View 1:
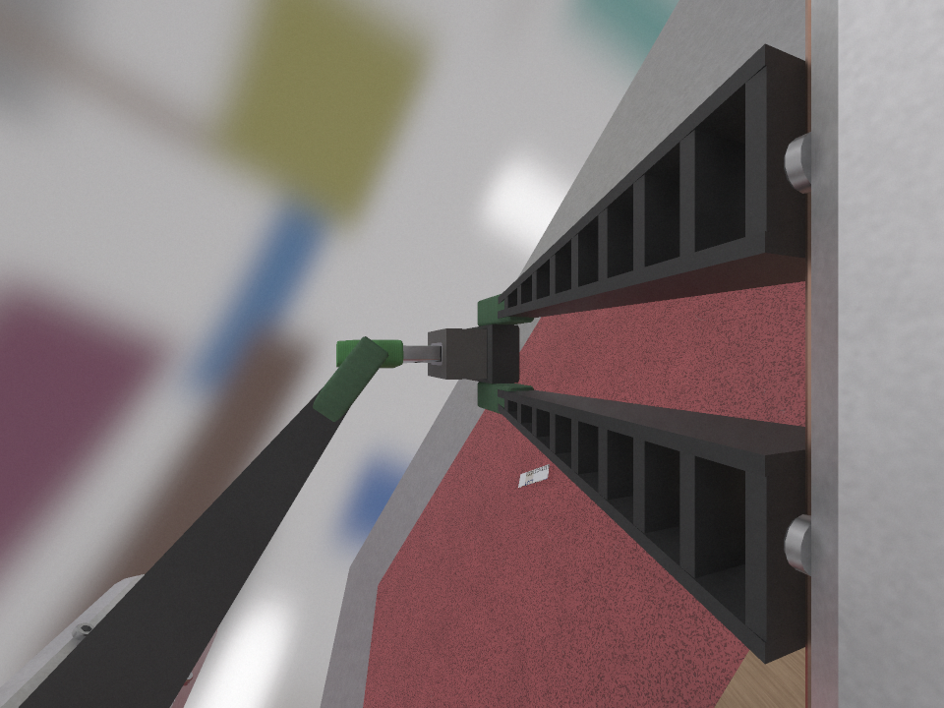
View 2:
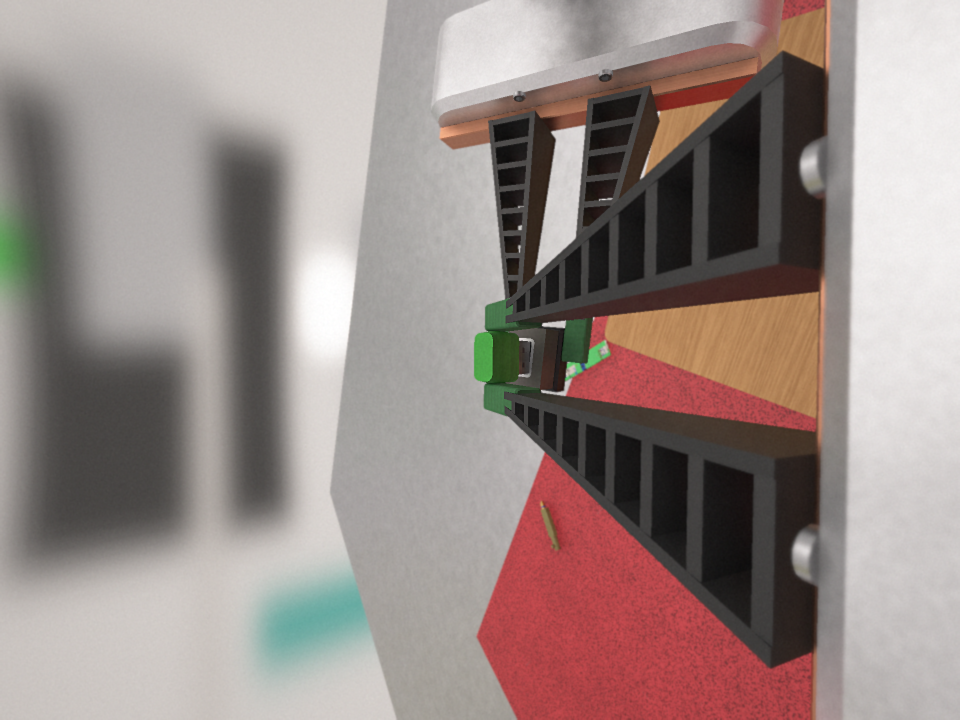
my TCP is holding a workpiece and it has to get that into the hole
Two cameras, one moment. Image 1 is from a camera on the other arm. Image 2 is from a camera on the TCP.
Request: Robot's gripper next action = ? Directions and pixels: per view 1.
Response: Roll the workpiece 6 deg clockwise, as seen from its back end. Then slide it straight in.
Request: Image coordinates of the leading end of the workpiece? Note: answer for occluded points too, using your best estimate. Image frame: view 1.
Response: (435, 354)
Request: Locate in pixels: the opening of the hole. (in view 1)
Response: (436, 353)
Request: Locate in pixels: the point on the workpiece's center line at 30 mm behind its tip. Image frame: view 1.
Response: (338, 354)
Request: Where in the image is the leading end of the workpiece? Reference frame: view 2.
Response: (524, 357)
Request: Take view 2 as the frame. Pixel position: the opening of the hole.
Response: (524, 357)
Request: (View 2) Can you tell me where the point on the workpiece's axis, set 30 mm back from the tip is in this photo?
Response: (483, 357)
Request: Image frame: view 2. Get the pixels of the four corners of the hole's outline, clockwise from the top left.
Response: (519, 340), (531, 341), (528, 374), (516, 373)
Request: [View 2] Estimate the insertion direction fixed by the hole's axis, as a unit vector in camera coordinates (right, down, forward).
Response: [0.52, 0.00, 0.86]
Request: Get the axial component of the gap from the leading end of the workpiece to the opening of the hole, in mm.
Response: 0.1 mm
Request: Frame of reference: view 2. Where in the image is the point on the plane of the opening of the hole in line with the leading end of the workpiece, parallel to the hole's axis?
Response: (524, 357)
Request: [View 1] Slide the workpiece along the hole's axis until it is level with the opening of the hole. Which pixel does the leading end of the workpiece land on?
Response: (436, 354)
